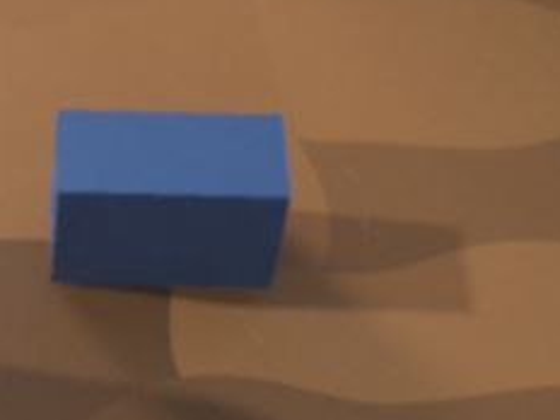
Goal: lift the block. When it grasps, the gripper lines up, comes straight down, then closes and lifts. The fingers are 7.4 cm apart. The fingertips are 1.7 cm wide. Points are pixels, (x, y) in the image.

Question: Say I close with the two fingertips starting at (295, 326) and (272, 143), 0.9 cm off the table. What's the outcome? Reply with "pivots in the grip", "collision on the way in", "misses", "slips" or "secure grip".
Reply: secure grip
